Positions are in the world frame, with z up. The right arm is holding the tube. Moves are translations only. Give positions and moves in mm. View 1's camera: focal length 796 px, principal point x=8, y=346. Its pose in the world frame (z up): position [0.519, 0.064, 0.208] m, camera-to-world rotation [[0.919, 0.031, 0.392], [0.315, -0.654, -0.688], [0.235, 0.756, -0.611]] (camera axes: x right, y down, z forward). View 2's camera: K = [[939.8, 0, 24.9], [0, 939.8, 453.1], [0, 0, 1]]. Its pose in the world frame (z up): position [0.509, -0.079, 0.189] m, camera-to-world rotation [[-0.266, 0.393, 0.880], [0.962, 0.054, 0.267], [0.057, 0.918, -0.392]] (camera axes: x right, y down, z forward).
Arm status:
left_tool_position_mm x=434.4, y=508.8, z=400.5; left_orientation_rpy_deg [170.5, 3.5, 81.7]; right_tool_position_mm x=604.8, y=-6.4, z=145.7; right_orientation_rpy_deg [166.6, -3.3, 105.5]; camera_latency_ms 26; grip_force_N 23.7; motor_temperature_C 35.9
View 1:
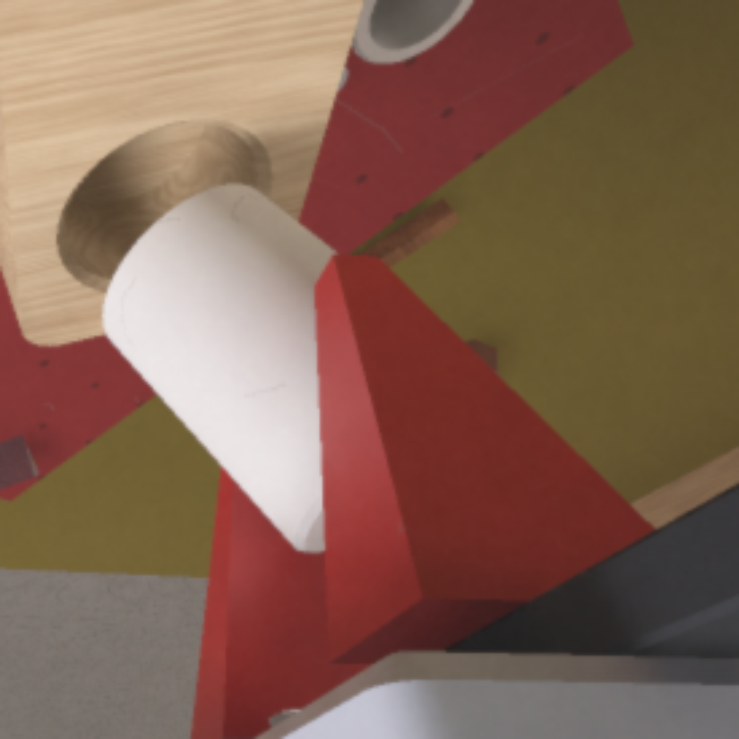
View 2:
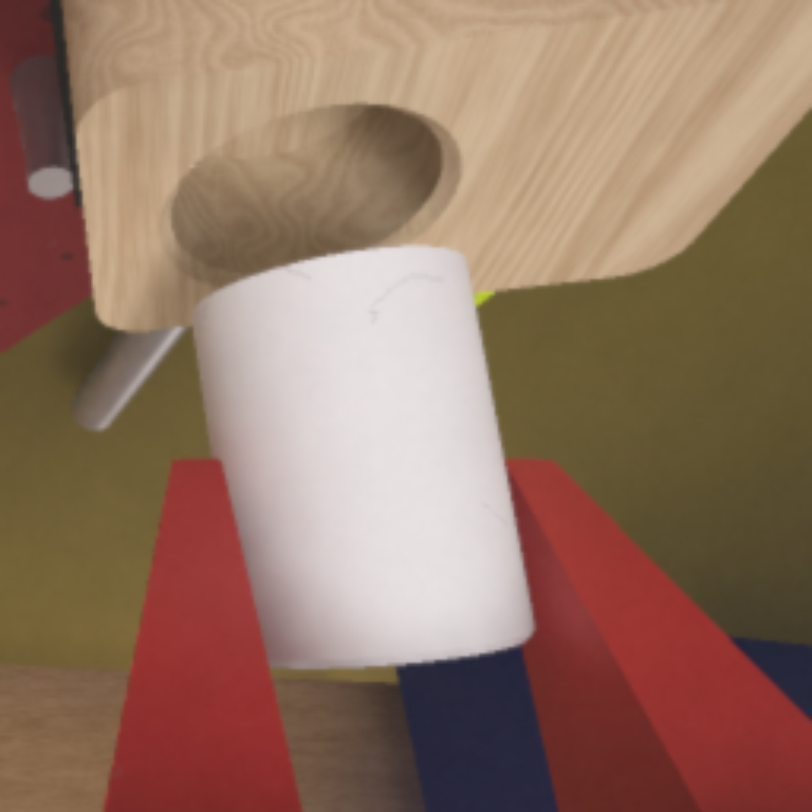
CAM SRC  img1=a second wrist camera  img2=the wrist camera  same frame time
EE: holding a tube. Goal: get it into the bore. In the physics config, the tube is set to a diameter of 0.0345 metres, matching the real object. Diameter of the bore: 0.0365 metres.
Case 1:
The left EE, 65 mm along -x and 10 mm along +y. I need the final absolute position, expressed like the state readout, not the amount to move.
x=369.4, y=518.8, z=400.5
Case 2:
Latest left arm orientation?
[170.5, 3.5, 81.7]
